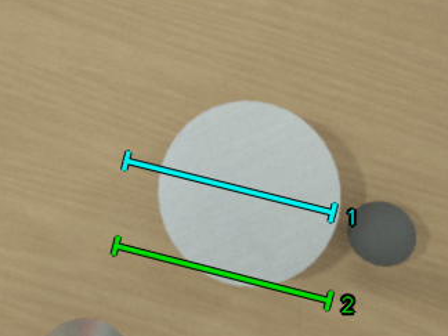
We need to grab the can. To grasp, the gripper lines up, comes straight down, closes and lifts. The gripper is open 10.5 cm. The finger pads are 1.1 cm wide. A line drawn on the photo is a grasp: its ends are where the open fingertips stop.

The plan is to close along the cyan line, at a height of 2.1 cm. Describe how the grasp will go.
It's held firmly, and lifts cleanly.
